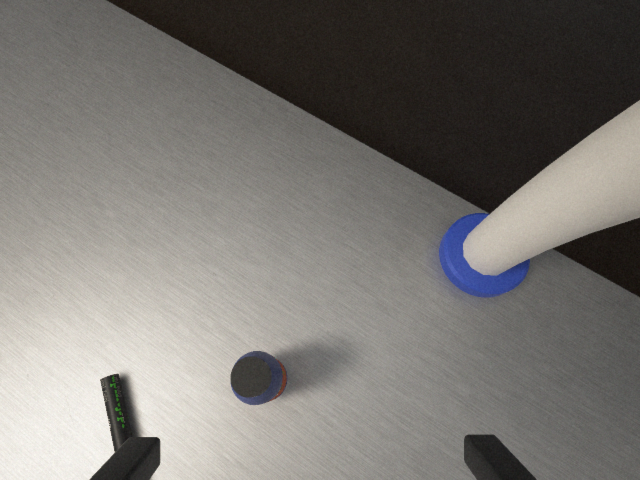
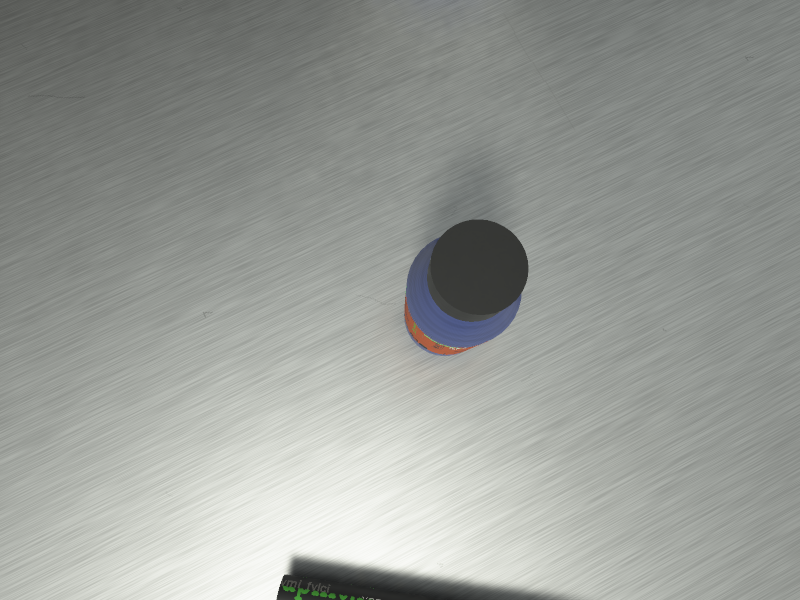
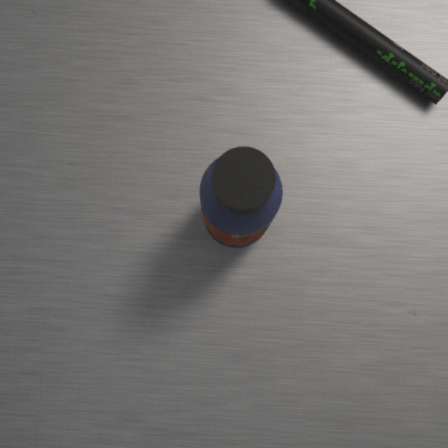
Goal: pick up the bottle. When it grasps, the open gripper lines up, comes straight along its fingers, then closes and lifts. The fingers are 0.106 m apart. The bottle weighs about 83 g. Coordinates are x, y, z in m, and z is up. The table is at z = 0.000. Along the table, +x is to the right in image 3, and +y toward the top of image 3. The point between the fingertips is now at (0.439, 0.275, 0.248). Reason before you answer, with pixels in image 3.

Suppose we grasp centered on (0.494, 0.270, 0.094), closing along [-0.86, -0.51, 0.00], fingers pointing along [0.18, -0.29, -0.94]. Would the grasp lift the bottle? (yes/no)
Open fingertips: (147, 254) and (348, 136)
Their height above the table: 0.094 m
Way in: clear.
The fingers overlap it by 0.015 m from their tips.
Width at the pads: 0.027 m
Once gripped, the pads press on it head-on.
Weight: about 83 g
Center of mass: (239, 201)
The pads can hold that.
Answer: yes
